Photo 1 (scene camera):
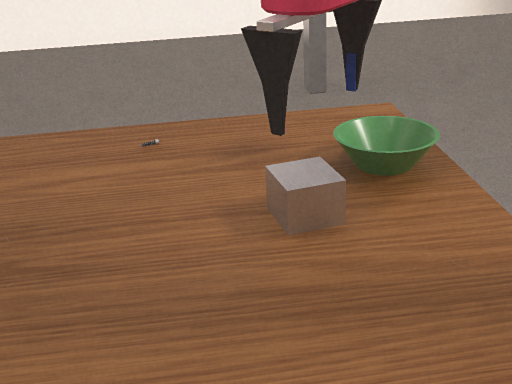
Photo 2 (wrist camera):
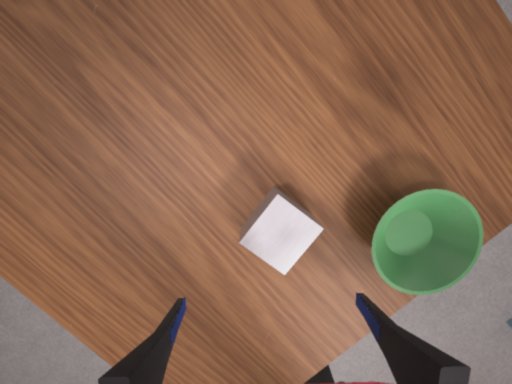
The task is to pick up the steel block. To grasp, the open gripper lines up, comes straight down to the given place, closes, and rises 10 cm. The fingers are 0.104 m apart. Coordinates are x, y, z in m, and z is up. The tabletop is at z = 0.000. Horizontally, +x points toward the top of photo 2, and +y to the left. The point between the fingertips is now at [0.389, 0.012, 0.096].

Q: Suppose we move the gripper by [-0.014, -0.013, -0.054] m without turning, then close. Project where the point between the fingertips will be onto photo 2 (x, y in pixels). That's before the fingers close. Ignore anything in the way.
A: [282, 276]

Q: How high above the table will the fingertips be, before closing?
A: 0.042 m

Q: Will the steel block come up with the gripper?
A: No.

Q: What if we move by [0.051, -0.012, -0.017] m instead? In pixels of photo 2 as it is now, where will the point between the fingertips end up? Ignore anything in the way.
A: [289, 212]

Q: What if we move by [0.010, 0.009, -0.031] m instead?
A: [256, 262]

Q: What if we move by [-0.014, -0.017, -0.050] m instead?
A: [286, 279]

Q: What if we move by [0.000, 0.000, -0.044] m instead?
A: [267, 266]

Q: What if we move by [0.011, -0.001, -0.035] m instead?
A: [269, 258]

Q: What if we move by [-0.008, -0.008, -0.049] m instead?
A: [277, 272]

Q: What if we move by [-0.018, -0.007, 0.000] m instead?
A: [282, 326]
